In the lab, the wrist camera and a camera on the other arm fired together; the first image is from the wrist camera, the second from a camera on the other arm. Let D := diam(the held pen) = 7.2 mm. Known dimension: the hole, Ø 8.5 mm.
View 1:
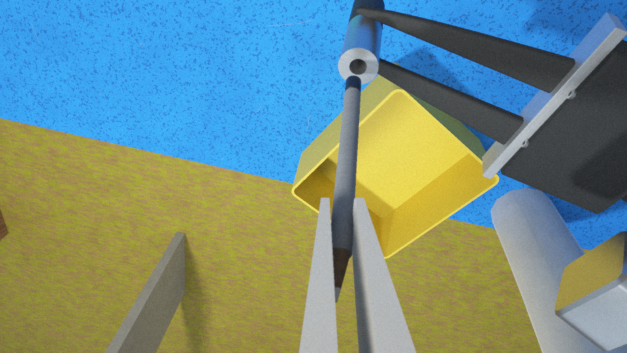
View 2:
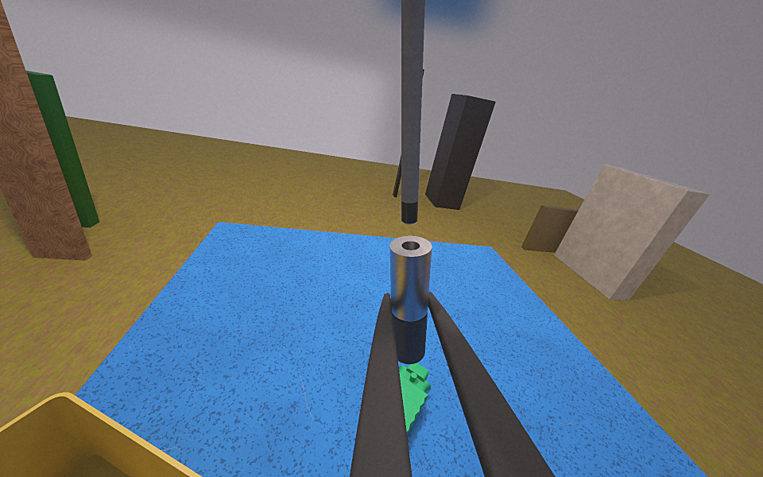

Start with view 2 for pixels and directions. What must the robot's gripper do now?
Swing the held pen's tail end 4° away from the viewer, pivoting on its leading end. Shift the held pen 0.8 mm to the right and 0.6 mm toward the viewer. Then guide it straight in.
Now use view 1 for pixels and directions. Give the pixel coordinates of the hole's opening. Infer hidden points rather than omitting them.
[358, 67]
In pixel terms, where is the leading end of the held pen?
[353, 80]
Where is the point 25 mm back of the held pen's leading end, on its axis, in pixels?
[350, 114]
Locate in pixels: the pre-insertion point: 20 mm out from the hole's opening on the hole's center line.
[353, 90]
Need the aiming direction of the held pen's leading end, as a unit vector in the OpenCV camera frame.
[0.12, -0.73, 0.67]
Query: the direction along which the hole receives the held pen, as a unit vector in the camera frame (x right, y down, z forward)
[0.17, -0.71, 0.69]
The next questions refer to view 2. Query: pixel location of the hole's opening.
[410, 245]
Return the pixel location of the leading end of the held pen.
[409, 221]
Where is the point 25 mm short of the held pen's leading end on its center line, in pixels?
[410, 166]
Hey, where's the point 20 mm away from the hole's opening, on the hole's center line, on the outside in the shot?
[411, 204]
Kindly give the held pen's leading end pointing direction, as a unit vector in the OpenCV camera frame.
[0.04, 0.85, 0.53]
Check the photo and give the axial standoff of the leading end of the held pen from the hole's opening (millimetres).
11.7
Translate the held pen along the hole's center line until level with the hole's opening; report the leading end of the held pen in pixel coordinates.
[408, 244]
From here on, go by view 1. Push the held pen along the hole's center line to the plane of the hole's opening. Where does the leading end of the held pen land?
[356, 67]
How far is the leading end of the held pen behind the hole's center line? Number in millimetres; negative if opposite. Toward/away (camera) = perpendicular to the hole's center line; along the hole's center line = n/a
0.6
